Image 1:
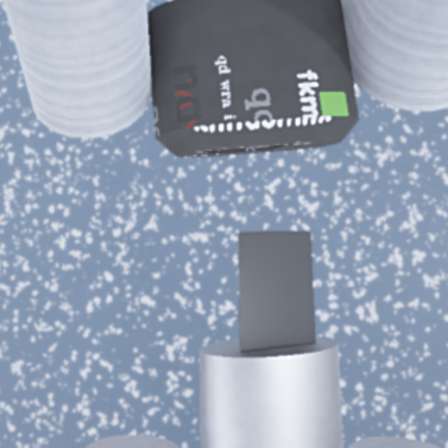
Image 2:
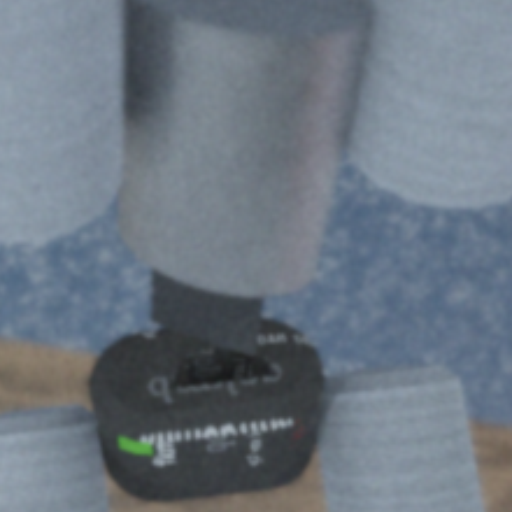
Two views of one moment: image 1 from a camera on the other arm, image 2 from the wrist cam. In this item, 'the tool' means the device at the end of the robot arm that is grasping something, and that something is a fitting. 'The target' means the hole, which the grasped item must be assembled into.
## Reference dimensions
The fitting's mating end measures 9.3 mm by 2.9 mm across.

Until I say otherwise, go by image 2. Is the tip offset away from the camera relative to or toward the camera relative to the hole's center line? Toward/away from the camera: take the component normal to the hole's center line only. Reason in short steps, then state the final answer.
Image 2: tip at (207, 327), hole at (221, 365)
Image 1: tip at (267, 231), hole at (243, 149)
Let g be the gap along the axis, d the offset away from image 2's camera, and s the offset to the right in image 2
s ≈ -1.1 mm
In image 2 it looks 3.2 mm out along the axis: 0.48 g + 0.87 d + 0.01 s = 3.2
In image 1 it looks 8.6 mm out along the axis: 0.99 g + 0.12 d - 0.03 s = 8.6
Solving: g = 8.8 mm, d = -1.2 mm
Final answer: toward

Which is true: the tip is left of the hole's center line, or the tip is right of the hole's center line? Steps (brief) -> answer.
Tip at (207, 327), hole at (221, 365)
Gap along the axis ≈ 8.8 mm
Pushed straight in, it lands at (208, 376)
Its miss has a component of 12.4 px left
Scale that way ≈ 10.9 px/mm
Offset = 12.4 / 10.9 = 1.1 mm
Final answer: left

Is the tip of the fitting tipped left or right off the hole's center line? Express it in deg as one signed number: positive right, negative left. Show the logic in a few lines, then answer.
Tip at (207, 327)
30 mm back along its center line: (231, 62)
If it were straight, that would be at (197, 82)
The difference has a component of 34.9 px right
At about 15.72 px/mm, that's 34.9 / 15.72 = 2.2 mm
Its back end leans asin(2.2 / 30) = 4° that way, so its tip points left
Final answer: -4

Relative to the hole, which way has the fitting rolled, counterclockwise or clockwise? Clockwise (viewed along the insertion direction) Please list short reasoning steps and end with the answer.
Across its tip, its midline runs from (158, 311) to (257, 343)
Matched to the hole, that would run from (155, 331) to (258, 322)
So it's rolled about 27° clockwise
Final answer: clockwise

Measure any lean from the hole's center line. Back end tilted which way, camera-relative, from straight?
Away from the camera.
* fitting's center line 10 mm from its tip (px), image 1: (270, 331)
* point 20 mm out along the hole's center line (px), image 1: (266, 343)
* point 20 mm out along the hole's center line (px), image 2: (218, 238)
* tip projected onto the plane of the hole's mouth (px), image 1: (257, 147)

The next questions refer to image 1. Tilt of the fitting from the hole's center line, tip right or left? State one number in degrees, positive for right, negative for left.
+5

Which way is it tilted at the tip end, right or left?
right
